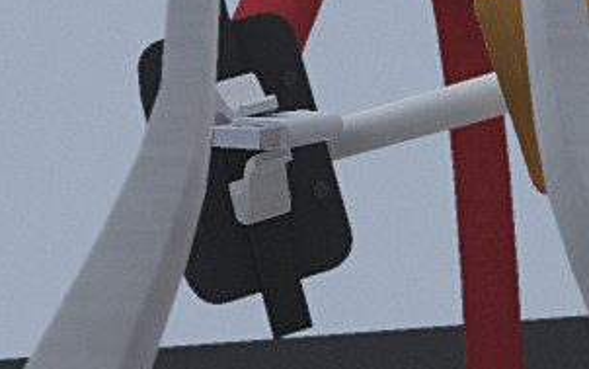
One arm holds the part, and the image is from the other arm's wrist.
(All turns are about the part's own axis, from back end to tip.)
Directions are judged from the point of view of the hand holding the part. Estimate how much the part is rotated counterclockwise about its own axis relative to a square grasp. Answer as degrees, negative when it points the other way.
+18.7
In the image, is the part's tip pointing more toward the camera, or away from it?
Toward
